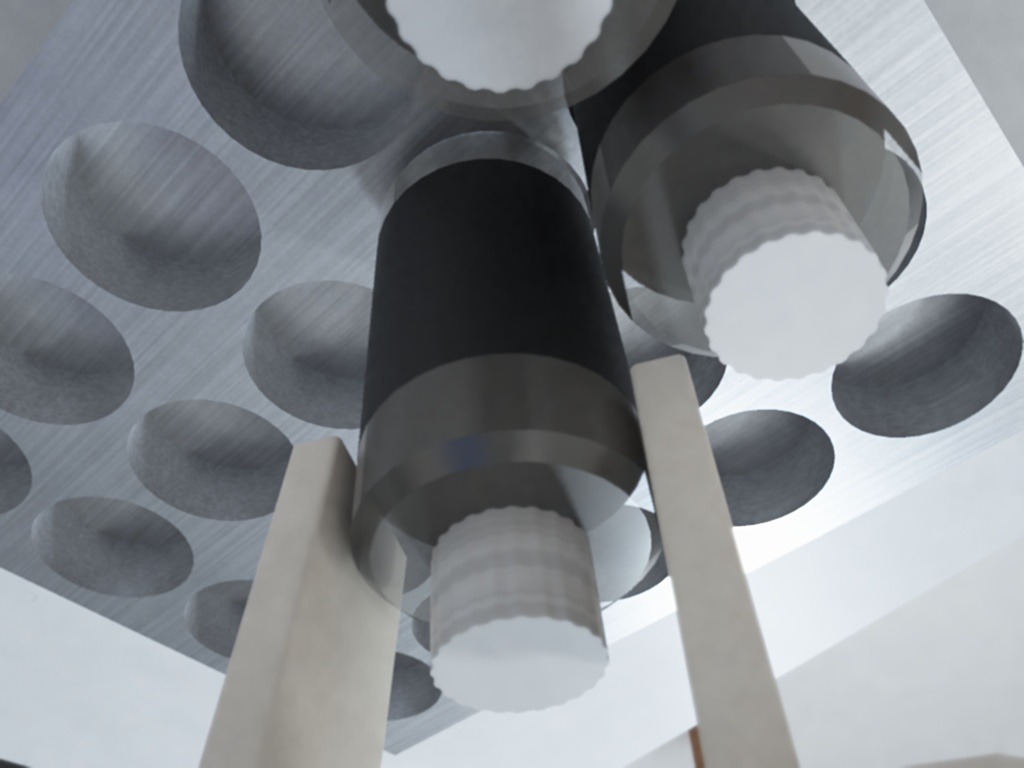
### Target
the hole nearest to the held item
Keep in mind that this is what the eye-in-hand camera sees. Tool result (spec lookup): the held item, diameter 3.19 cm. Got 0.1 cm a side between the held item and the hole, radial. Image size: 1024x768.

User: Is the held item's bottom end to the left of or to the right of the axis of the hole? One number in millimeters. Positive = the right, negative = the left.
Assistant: -0.9
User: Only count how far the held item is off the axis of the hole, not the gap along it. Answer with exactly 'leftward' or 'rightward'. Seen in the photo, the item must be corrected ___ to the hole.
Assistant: rightward
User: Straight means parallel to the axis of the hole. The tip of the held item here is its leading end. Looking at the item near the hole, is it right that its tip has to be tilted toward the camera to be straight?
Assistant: No
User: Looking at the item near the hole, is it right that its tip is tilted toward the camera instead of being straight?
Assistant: Yes
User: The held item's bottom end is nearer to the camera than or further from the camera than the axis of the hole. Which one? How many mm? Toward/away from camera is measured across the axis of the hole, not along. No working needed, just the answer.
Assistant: Nearer, 3.4 mm
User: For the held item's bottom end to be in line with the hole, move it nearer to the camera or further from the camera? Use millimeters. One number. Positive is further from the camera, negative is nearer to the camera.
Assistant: 3.4
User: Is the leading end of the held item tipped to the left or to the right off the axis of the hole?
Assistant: Left
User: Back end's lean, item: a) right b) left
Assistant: a
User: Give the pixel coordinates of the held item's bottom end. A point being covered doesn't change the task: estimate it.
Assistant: (484, 225)
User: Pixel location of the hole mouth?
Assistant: (489, 231)
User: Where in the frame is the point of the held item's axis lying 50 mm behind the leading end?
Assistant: (503, 458)
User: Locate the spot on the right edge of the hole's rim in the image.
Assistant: (594, 233)
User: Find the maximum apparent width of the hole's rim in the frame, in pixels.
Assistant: 210 px
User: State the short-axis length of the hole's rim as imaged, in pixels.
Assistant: 185 px
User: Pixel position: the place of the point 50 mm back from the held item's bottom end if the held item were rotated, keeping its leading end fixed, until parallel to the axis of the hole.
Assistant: (479, 449)
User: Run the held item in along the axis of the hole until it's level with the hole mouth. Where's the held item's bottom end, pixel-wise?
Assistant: (484, 212)
